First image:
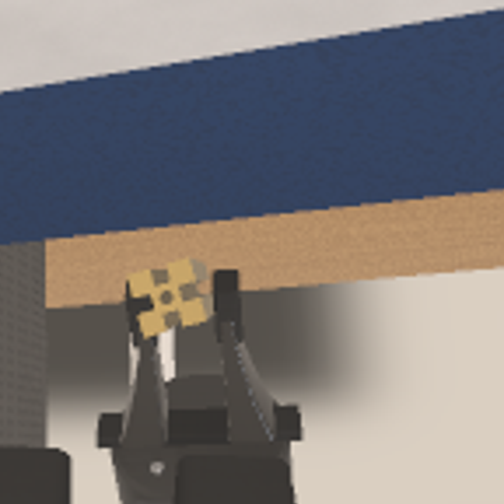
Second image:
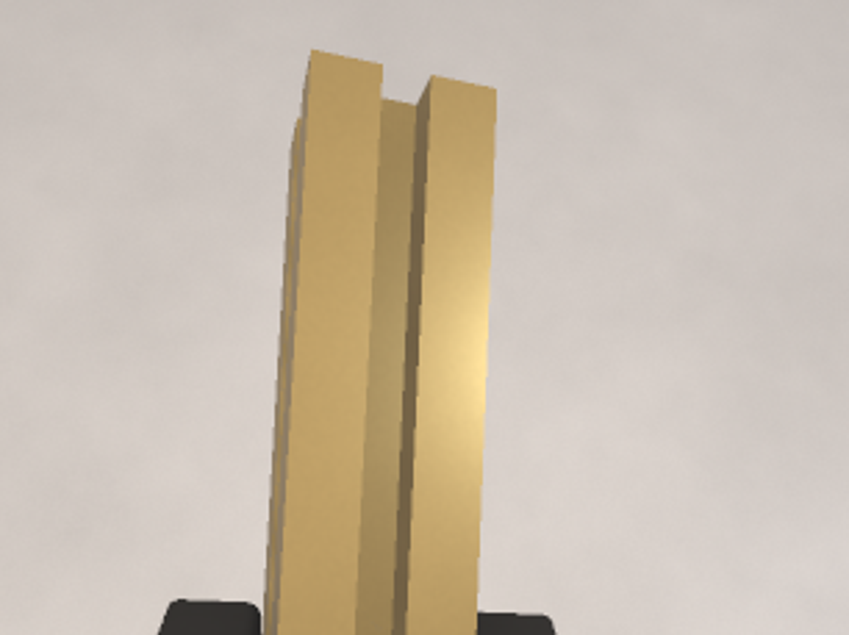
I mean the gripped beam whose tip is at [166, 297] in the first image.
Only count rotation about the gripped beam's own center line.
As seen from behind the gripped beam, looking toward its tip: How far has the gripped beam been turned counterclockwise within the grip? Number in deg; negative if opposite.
-12

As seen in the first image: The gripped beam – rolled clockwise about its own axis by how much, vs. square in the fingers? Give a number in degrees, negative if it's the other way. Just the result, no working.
-12

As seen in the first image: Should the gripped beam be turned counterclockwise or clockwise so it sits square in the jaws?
Clockwise

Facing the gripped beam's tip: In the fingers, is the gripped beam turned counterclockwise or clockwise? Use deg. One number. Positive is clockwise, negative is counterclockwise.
-12

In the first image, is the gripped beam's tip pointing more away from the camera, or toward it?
Toward
